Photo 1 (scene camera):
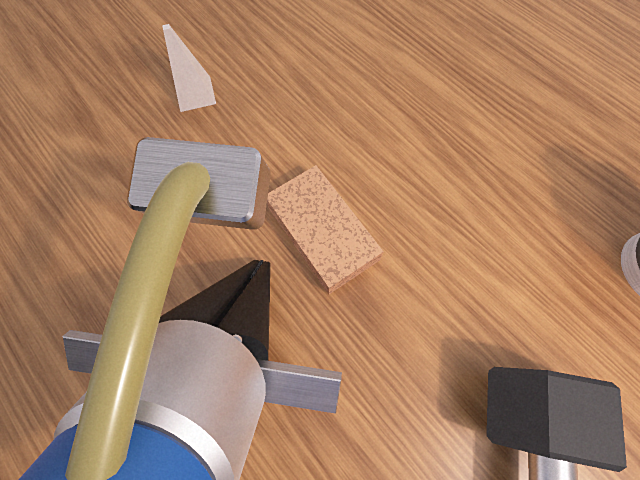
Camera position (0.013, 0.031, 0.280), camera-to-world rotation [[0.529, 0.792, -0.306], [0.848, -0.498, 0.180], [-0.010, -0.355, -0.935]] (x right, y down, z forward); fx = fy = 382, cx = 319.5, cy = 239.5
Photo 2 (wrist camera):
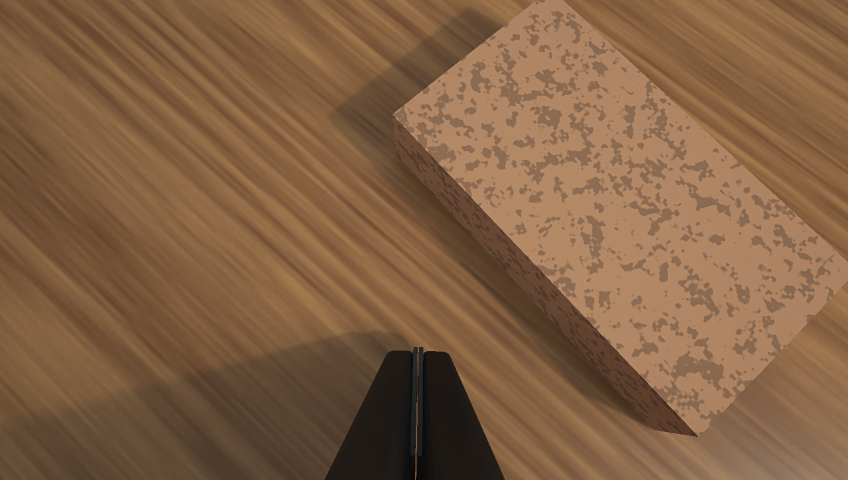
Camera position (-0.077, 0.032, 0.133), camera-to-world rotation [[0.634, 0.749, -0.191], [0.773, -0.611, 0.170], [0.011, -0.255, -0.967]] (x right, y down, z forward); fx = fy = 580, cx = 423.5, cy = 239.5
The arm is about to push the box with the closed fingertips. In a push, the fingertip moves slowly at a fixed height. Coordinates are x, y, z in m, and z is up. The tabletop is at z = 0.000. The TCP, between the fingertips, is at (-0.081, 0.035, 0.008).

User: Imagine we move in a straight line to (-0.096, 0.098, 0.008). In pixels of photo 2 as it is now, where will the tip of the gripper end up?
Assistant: (583, 145)

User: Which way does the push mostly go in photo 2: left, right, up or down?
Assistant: up

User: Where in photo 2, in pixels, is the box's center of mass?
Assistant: (601, 206)

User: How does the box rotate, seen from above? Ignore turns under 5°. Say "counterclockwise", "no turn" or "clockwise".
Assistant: clockwise
